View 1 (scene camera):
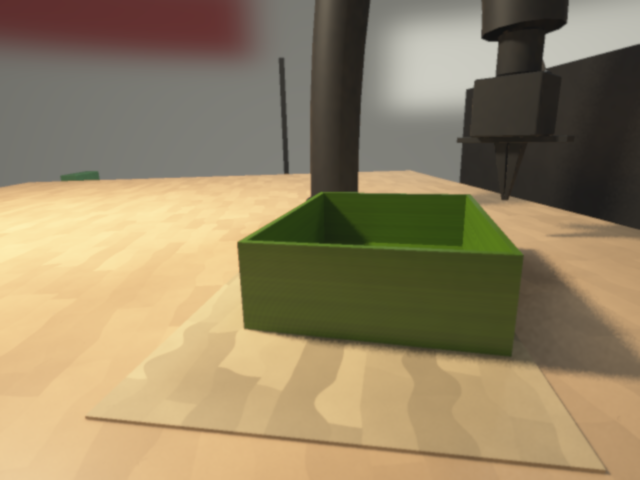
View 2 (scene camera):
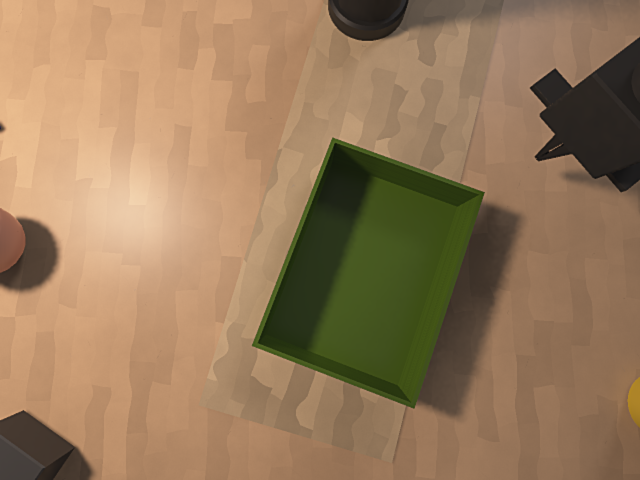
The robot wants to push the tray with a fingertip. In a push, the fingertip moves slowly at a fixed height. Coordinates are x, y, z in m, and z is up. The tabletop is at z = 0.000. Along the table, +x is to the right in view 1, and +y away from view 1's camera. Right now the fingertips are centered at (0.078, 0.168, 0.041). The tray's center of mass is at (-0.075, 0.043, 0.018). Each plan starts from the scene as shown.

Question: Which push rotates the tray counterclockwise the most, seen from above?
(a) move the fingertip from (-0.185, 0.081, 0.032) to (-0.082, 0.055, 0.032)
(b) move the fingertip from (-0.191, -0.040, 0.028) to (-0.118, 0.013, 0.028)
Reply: (b)
